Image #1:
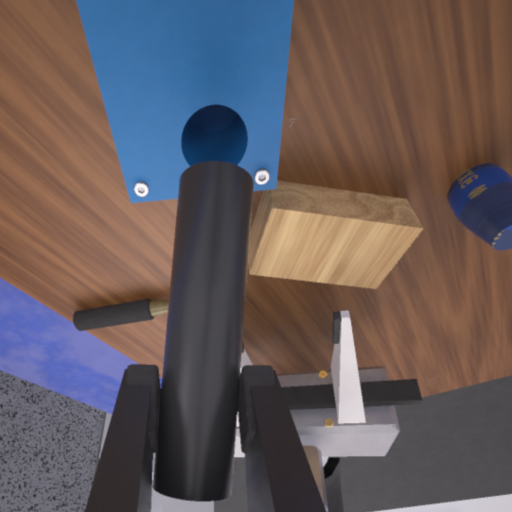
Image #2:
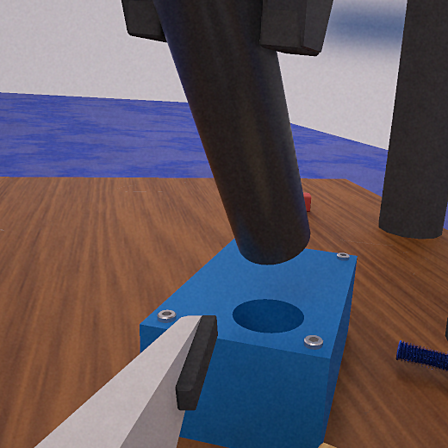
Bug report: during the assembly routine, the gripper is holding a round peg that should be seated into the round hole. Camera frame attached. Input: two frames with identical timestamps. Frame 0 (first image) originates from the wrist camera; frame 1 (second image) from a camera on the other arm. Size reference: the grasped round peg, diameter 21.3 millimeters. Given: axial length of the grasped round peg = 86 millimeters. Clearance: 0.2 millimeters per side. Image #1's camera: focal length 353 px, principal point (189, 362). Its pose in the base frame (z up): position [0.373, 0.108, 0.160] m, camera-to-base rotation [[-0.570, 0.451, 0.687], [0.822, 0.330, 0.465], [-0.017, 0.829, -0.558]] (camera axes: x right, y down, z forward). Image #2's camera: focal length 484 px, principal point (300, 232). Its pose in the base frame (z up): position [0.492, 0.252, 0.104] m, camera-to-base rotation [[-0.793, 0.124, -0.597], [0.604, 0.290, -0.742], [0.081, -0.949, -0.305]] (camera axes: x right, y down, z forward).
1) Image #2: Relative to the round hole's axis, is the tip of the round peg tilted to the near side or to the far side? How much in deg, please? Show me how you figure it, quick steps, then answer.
If it were straight, the round peg would be seen about 72° from end-on
It's seen about 46° from end-on
Its tail end leans 72 - 46 = 26° to the near side, so its tip points to the far side
=> Far side, 26°
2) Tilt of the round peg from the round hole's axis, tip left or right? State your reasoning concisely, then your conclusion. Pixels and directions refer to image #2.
Tip at (273, 237)
50 mm back along its center line: (231, 75)
If it were straight, that would be at (286, 51)
The difference has a component of 49.0 px left
At about 4.27 px/mm, that's 49.0 / 4.27 = 11.5 mm
Its tail end leans asin(11.5 / 50) = 13° that way, so its tip points right
=> Right
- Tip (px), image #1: (216, 185)
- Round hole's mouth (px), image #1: (214, 143)
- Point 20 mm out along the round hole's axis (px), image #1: (215, 175)
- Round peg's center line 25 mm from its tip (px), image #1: (209, 269)
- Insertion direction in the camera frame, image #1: [0.02, -0.83, 0.56]
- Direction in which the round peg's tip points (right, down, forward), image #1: [0.08, -0.99, 0.07]
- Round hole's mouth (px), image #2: (268, 314)
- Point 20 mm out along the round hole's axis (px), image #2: (272, 253)
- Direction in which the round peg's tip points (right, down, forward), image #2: [0.14, 0.70, 0.70]
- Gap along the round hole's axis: 25.0 mm
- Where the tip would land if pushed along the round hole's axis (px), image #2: (268, 315)
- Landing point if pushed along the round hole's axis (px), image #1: (214, 143)
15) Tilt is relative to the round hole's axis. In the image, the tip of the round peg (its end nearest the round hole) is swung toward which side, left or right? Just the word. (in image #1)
right
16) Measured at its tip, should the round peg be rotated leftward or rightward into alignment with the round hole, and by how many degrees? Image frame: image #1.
Leftward, 7°
